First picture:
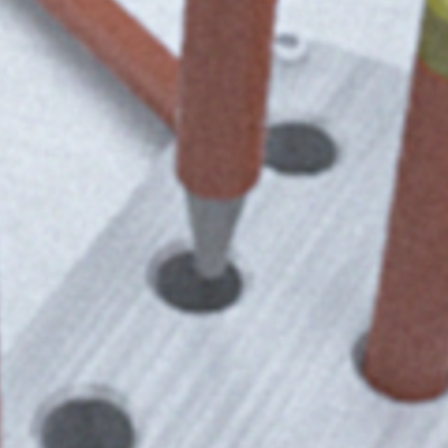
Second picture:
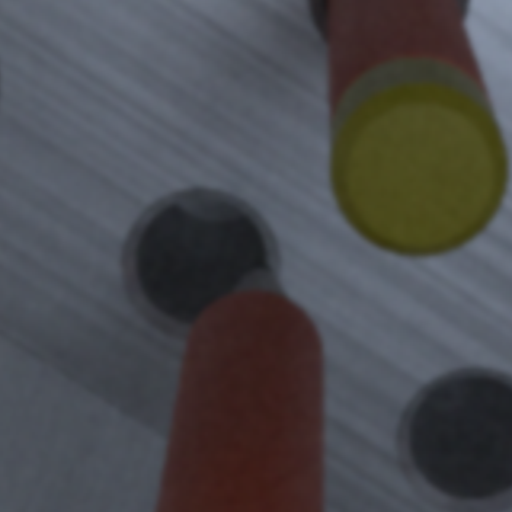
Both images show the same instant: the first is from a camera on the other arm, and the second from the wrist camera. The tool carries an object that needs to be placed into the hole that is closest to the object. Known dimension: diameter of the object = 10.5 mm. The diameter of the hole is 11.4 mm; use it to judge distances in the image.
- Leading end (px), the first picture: (207, 299)
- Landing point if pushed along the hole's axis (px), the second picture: (262, 261)
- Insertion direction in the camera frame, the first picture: [0.01, 0.71, 0.70]
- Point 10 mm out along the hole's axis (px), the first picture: (203, 220)
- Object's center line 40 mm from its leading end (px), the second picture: (246, 447)
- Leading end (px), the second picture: (262, 266)
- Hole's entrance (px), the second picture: (200, 265)
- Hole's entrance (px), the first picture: (199, 275)
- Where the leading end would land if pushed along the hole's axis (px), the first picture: (207, 306)
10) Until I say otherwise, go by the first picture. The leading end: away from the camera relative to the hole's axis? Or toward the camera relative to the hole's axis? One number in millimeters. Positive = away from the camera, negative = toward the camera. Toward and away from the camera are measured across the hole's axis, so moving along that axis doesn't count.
-5.2
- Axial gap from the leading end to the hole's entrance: 1.3 mm
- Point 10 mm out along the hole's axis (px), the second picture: (194, 302)
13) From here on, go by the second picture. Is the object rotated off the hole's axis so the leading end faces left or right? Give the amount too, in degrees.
0°
